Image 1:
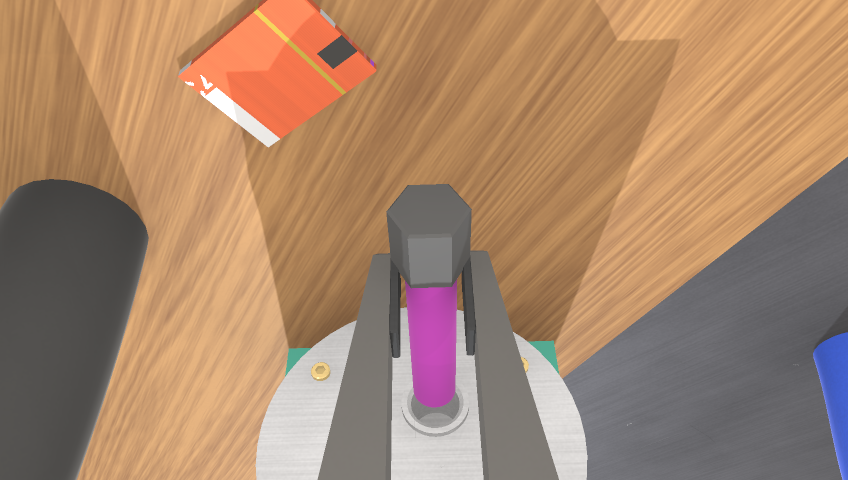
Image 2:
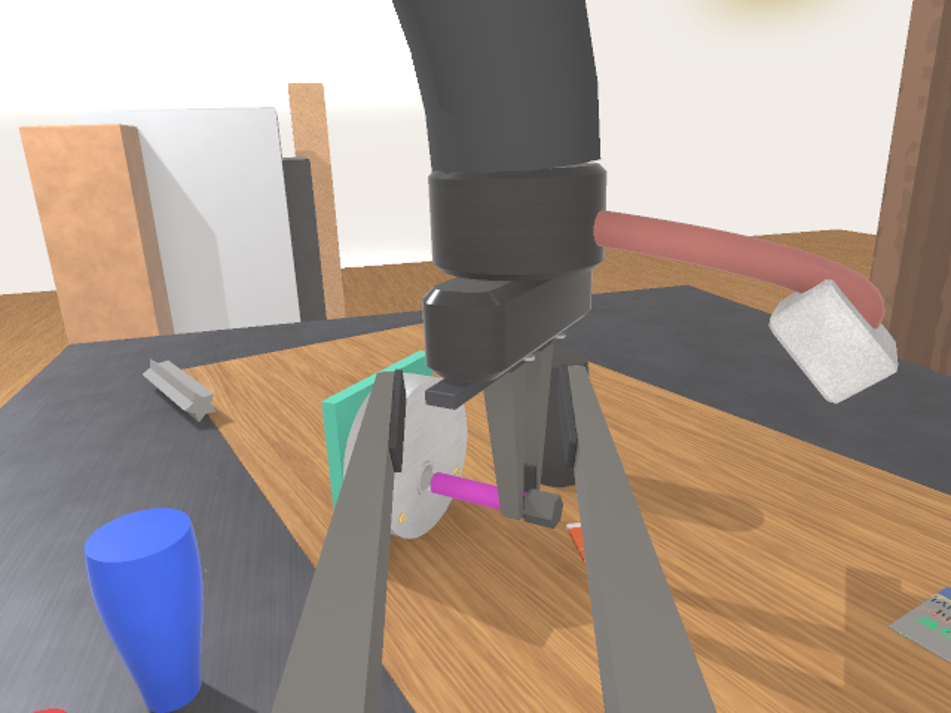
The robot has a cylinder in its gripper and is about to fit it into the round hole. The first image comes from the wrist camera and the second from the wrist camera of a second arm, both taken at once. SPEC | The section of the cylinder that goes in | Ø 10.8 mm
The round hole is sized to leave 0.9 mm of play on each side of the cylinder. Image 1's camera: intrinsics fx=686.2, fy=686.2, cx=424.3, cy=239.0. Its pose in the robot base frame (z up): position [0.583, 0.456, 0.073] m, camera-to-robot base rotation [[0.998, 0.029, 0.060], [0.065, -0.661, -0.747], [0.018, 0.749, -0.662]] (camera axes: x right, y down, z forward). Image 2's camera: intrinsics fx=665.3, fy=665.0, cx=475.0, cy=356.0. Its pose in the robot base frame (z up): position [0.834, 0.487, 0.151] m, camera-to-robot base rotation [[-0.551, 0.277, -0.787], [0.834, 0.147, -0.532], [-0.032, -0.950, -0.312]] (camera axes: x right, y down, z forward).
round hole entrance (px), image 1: [435, 401]
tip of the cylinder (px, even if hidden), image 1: [434, 389]
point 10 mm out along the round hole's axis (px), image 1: [434, 382]
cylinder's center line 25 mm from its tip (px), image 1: [432, 334]
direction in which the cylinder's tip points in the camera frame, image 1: [0.03, 0.66, 0.75]
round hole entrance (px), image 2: [427, 478]
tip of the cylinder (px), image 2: [435, 482]
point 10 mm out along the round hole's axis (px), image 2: [444, 482]
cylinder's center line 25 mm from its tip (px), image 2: [478, 492]
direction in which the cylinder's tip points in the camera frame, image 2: [-0.88, -0.12, 0.46]
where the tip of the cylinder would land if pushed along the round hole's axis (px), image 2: [428, 480]
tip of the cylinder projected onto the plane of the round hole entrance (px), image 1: [434, 397]
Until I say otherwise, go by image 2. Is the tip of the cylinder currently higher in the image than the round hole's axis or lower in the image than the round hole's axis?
lower
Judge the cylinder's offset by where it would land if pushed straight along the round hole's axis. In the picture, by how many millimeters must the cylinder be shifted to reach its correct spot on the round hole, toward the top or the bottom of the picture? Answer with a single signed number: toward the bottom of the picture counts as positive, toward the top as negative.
-1.0 mm
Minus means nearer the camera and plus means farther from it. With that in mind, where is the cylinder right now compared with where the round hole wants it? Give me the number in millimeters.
+0.8 mm
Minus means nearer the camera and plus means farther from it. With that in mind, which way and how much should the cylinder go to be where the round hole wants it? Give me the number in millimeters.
-0.8 mm
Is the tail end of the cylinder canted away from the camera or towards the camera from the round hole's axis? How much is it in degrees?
0°
